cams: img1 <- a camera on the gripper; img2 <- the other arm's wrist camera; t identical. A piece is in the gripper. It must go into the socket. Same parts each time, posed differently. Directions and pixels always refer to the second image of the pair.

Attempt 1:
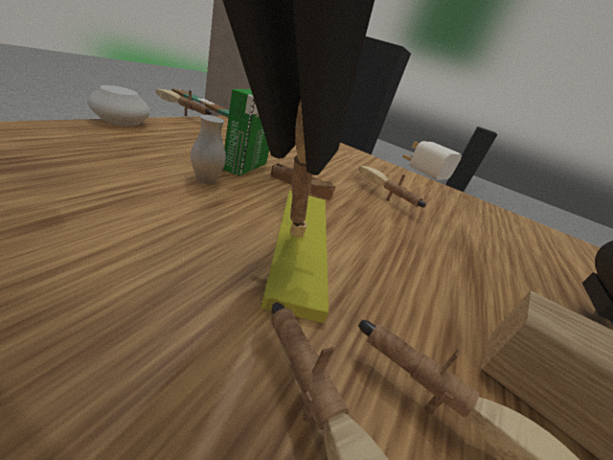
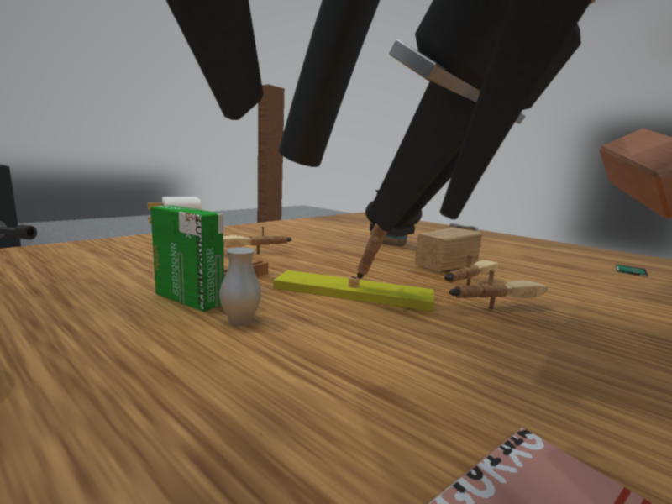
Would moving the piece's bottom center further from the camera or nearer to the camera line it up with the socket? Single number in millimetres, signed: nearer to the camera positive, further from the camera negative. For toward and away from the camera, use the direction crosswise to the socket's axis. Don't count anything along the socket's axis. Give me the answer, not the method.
-2.1
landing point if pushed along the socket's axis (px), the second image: (359, 278)

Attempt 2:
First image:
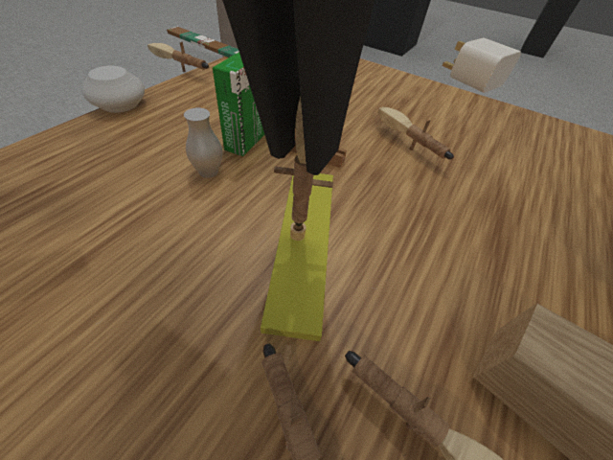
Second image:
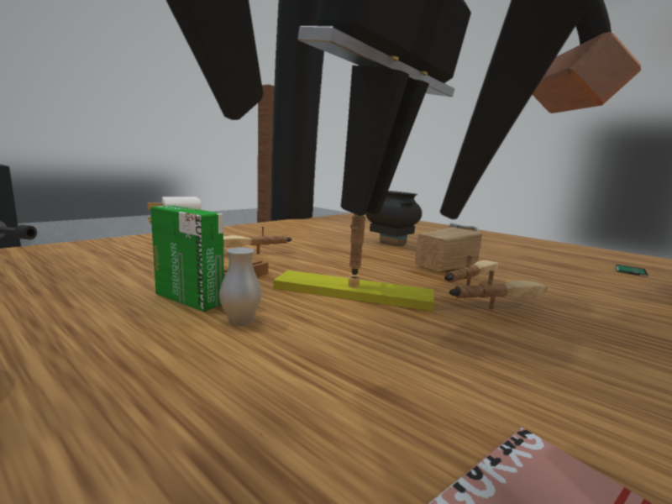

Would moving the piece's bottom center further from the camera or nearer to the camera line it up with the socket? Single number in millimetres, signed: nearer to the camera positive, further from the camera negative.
0.0
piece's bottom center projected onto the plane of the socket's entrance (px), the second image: (354, 277)

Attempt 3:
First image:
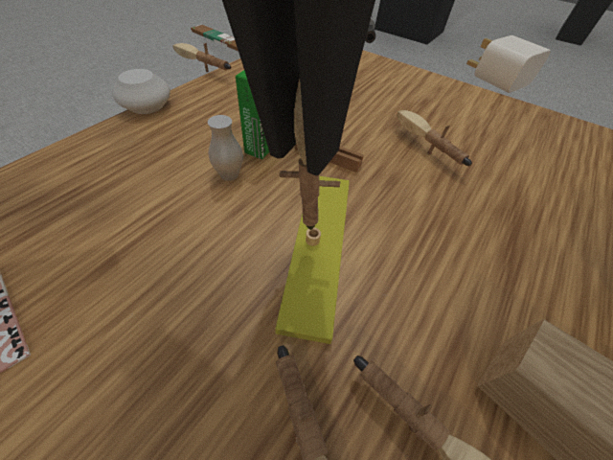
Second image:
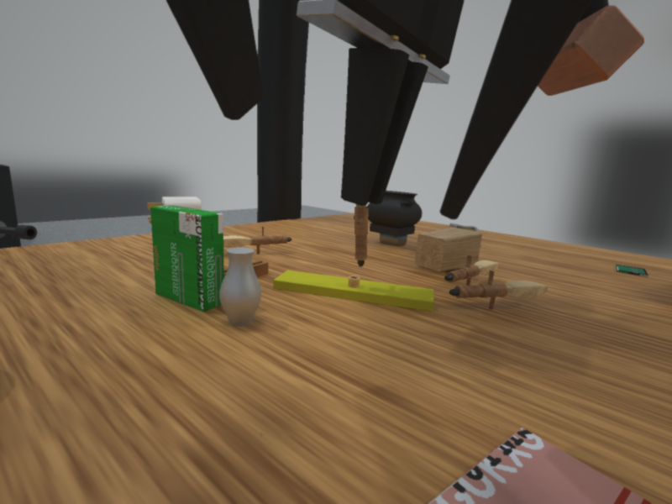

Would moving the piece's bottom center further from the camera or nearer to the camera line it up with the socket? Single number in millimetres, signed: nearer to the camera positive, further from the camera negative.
-2.4
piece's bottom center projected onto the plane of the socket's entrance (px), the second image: (359, 278)

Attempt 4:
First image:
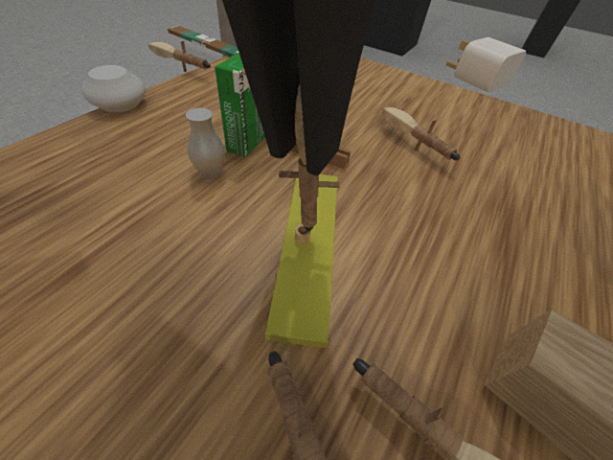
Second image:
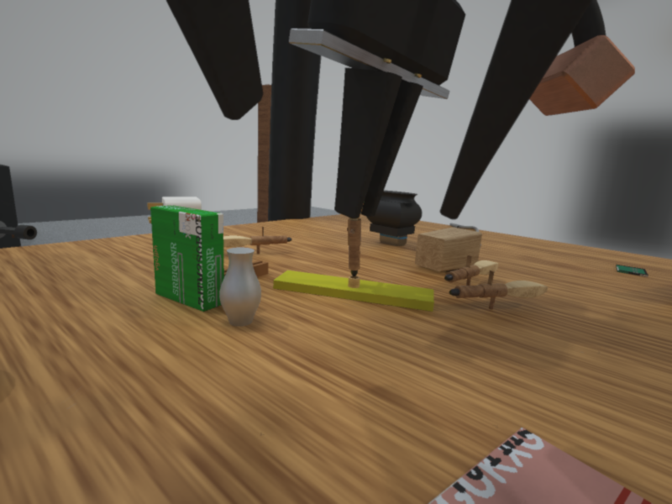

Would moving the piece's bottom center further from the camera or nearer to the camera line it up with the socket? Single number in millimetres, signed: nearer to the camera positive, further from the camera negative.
3.1
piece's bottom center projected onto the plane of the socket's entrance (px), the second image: (354, 276)
